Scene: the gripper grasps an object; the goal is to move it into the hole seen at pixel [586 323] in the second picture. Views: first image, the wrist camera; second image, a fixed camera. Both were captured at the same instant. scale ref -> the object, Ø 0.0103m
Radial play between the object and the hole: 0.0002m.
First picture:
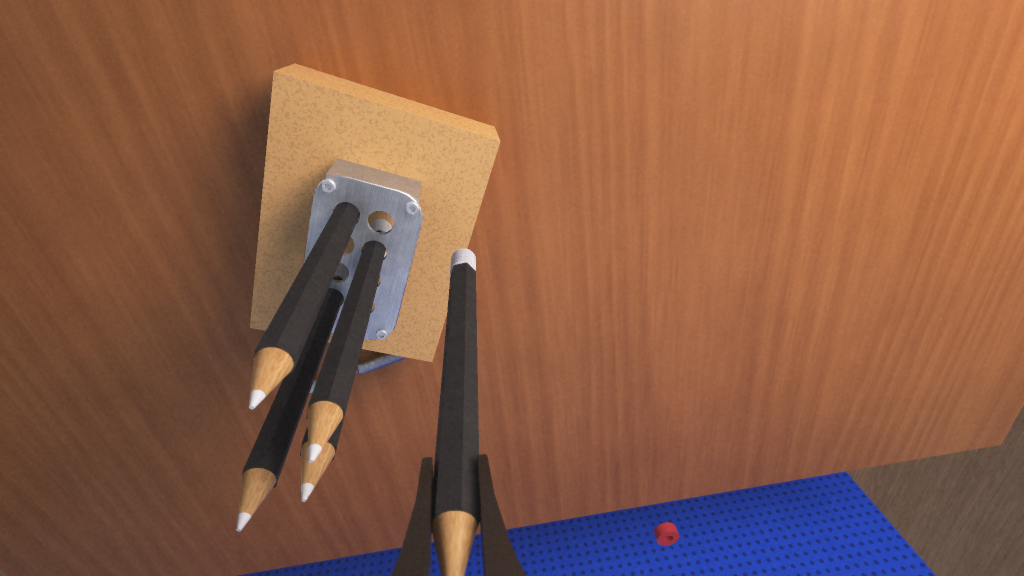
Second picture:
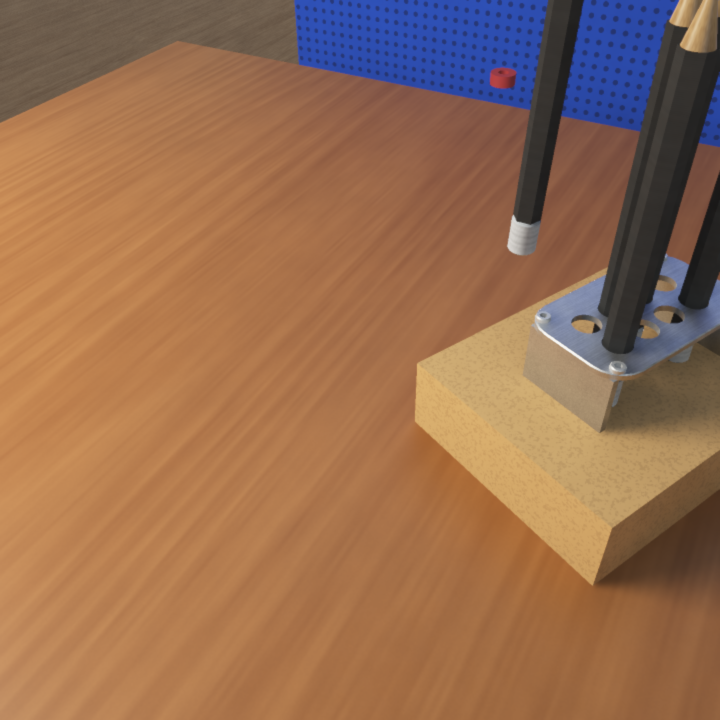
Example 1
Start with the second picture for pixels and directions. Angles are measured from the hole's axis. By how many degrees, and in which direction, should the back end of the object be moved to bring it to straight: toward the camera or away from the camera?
2.3°, away from the camera

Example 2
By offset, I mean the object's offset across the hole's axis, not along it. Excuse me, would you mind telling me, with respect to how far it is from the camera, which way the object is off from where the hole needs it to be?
Too far from the camera

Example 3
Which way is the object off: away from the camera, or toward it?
away

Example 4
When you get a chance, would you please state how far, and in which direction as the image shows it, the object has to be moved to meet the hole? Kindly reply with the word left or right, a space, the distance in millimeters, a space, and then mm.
right 28 mm

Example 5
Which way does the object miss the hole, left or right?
left

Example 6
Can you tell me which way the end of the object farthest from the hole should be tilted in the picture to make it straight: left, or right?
Left
